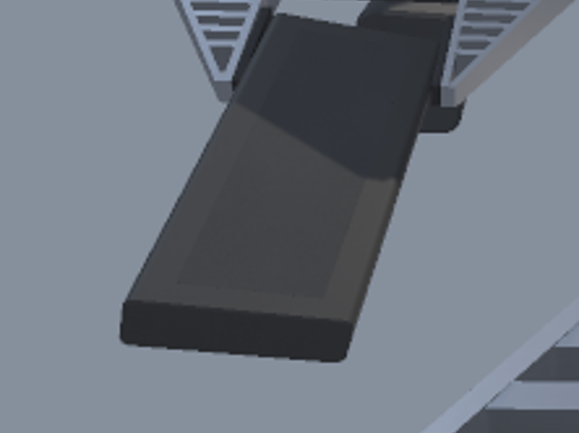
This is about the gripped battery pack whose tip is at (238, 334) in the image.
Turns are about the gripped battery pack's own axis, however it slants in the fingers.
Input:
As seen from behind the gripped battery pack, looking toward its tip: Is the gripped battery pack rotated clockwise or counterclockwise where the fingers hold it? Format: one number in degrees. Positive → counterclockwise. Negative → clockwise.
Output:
10

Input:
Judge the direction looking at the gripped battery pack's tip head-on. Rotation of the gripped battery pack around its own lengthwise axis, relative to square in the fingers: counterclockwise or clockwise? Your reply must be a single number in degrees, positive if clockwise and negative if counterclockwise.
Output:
10

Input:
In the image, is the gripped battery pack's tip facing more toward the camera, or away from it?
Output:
toward

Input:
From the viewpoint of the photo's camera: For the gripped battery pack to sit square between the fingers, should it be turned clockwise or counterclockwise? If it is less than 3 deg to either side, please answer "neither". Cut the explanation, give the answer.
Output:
counterclockwise

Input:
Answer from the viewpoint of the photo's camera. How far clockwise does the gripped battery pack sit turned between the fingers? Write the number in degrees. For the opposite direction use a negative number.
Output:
10
